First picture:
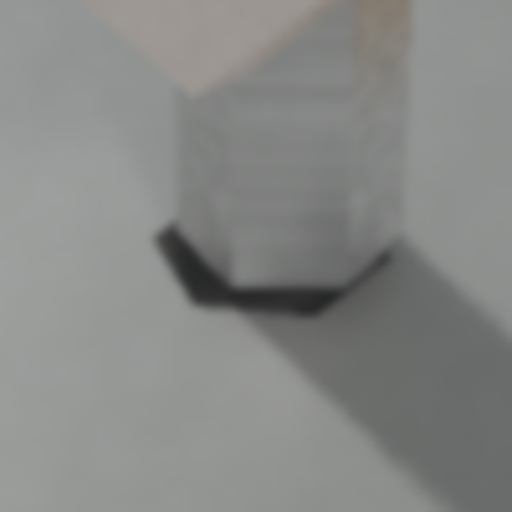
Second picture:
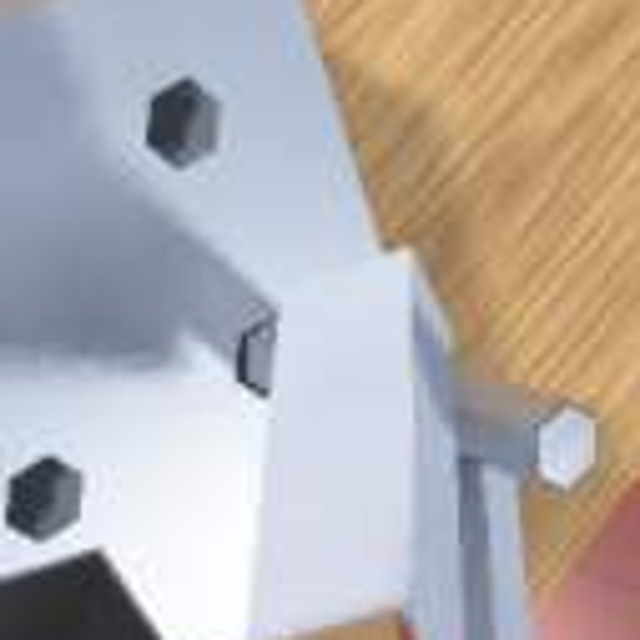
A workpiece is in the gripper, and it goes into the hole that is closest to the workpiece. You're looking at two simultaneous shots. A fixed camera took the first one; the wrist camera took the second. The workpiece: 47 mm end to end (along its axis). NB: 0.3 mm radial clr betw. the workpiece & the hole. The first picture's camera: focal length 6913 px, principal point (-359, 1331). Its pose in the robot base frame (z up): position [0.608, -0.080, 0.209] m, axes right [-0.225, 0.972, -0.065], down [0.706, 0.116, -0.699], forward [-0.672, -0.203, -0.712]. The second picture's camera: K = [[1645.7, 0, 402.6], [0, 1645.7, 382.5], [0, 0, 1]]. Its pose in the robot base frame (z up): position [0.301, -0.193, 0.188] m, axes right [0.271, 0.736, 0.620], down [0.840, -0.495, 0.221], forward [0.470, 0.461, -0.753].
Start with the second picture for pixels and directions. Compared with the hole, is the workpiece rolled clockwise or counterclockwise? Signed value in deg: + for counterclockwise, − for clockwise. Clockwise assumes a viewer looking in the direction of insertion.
+9
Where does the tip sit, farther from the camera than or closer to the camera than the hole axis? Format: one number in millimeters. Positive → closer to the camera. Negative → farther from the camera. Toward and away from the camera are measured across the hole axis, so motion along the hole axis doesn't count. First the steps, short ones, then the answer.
The second picture: tip at (274, 353), hole at (269, 358)
The first picture: tip at (289, 240), hole at (271, 248)
Let g be the gap along the axis, d the offset away from the second picture's camera, and s the offset downward in the second picture
s ≈ -0.7 mm
In the second picture it looks 0.4 mm out along the axis: 0.59 g + 0.8 d = 0.4
In the first picture it looks 0.3 mm out along the axis: 0.8 g - 0.5 d - 0.34 s = 0.3
Solving: g = 0.3 mm, d = 0.3 mm
Final answer: -0.3
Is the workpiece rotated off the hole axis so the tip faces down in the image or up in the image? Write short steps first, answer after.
Tip at (274, 353)
30 mm back along its center line: (445, 407)
If it were straight, that would be at (444, 416)
The difference has a component of 8.4 px up in the image
At about 10.09 px/mm, that's 8.4 / 10.09 = 0.8 mm
Its rear end leans asin(0.8 / 30) = 2° that way, so its tip points down in the image
Final answer: down
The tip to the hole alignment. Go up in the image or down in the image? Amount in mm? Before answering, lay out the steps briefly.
Tip at (274, 353), hole at (269, 358)
Gap along the axis ≈ 0.3 mm
Pushed straight in, it lands at (273, 353)
Its miss has a component of 6.0 px up in the image
Scale that way ≈ 8.86 px/mm
Offset = 6.0 / 8.86 = 0.7 mm
Final answer: 0.7 mm down
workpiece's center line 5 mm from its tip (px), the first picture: (292, 138)
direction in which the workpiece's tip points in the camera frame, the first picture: [0.05, 0.72, 0.70]
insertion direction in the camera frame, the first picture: [0.07, 0.70, 0.71]
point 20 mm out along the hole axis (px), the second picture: (376, 398)
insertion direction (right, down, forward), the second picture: [-0.62, -0.22, 0.75]
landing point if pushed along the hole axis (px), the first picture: (289, 246)
